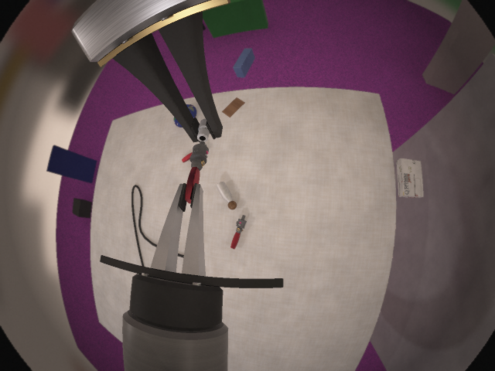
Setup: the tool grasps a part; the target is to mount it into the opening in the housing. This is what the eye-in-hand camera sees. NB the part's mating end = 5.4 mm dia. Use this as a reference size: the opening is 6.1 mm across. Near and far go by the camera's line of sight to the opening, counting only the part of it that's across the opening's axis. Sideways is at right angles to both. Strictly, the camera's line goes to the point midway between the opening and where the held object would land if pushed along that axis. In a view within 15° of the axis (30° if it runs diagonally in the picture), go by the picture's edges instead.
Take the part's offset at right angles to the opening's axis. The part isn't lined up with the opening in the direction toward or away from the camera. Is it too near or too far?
Too far
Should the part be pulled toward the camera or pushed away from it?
pulled
